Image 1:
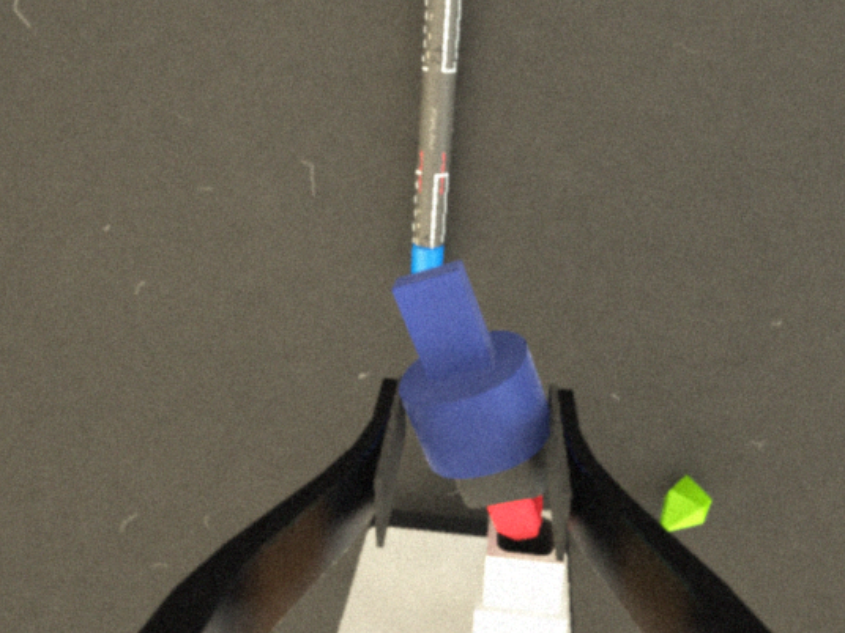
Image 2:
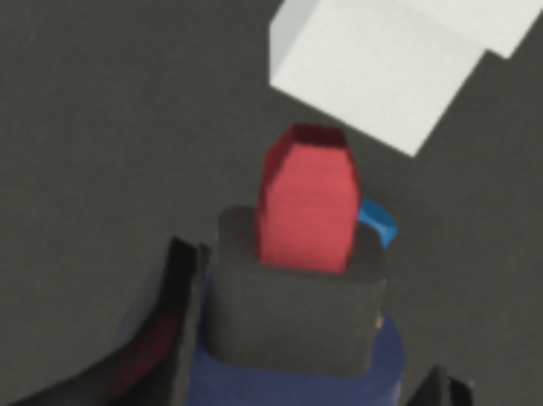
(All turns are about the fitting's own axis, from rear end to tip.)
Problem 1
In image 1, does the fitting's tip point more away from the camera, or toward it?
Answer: away
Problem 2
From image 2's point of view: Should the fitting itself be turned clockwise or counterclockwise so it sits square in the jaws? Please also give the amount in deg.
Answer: clockwise, 5 deg
